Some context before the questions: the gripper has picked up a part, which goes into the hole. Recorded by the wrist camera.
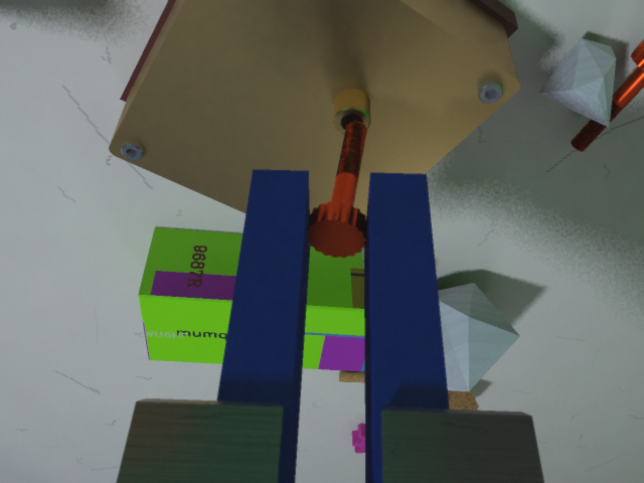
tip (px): (356, 128)
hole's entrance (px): (351, 122)
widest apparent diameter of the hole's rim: 23 px
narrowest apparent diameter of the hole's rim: 18 px
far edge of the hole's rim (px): (351, 131)
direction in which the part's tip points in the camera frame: [0.16, -0.77, 0.62]
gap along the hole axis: 1 mm
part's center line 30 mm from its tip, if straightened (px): (356, 227)
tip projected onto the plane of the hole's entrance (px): (356, 124)

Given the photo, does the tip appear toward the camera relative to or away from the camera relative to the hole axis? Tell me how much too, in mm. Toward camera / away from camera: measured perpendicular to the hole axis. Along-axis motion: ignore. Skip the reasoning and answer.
away, 1 mm

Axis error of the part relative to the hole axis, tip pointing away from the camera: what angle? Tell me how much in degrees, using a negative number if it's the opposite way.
0
